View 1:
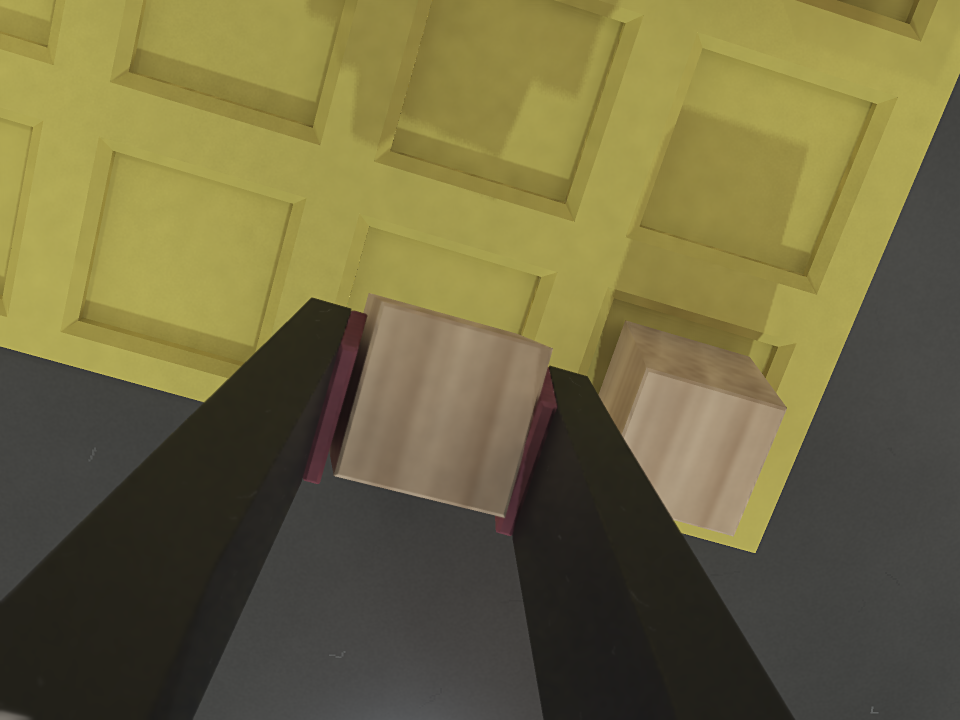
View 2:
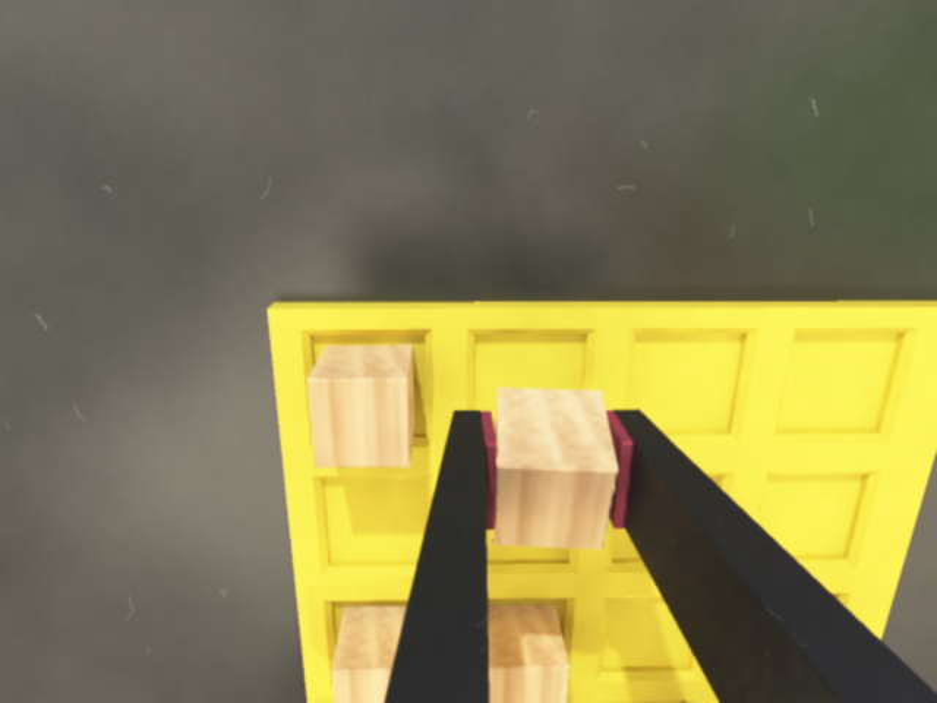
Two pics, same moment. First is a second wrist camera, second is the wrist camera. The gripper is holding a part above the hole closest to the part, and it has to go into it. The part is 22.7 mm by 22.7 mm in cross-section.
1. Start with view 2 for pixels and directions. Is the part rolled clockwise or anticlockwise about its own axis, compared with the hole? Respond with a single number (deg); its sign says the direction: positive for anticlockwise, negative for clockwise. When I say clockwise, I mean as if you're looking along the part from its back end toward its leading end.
0.0

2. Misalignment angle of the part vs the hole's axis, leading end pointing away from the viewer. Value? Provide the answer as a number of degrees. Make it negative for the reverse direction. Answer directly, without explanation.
-12.4

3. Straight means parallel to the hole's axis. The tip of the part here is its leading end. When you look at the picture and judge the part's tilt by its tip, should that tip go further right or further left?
The tip should go further left.

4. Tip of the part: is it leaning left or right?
Right.

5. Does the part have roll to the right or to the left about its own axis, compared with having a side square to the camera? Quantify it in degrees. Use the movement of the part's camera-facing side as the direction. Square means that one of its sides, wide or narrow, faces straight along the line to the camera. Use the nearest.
right, 8.2°
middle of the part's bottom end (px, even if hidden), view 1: [422, 387]
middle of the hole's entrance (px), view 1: [430, 337]
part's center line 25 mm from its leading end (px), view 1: [444, 411]
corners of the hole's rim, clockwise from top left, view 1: [368, 228], [542, 280], [489, 439], [322, 393]
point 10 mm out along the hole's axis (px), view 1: [428, 356]
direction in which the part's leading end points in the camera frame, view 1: [-0.16, -0.10, 0.98]
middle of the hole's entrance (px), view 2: [529, 389]
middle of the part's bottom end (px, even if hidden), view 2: [545, 427]
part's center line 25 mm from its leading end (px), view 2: [552, 509]
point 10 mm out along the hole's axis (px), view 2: [534, 404]
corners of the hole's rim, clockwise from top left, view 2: [474, 336], [589, 336], [581, 439], [473, 440]
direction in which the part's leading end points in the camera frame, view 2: [0.05, -0.57, 0.82]
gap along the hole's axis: 24 mm
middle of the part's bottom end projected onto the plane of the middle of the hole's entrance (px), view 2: [531, 388]
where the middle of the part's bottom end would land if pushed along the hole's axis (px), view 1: [427, 338]
